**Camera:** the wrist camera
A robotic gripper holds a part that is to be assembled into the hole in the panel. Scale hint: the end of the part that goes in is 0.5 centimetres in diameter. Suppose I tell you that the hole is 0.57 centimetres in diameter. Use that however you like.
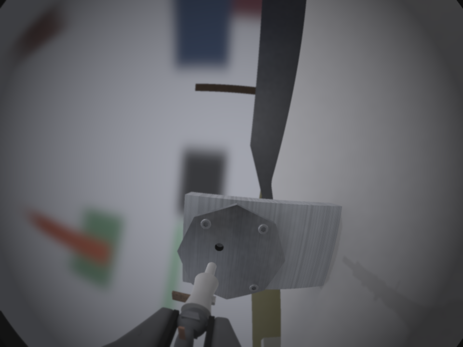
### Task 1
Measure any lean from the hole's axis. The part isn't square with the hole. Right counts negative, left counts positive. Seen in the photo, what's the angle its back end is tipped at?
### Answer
2°
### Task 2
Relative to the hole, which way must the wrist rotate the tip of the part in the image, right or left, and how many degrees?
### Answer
Left, 2 degrees
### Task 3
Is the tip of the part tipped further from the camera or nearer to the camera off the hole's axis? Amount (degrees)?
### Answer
nearer, 2°
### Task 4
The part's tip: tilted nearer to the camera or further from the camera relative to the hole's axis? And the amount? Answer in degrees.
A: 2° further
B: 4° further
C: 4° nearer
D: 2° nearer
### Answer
D
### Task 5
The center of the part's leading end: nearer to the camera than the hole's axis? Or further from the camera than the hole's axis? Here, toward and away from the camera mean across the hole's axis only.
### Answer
further
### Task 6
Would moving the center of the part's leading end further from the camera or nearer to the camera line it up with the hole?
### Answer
nearer
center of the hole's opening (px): [219, 247]
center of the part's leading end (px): [212, 265]
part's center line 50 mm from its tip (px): [187, 336]
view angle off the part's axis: 32°
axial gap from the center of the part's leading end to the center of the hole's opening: 18.7 mm
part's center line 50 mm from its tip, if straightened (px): [194, 335]
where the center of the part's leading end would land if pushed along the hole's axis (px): [215, 252]
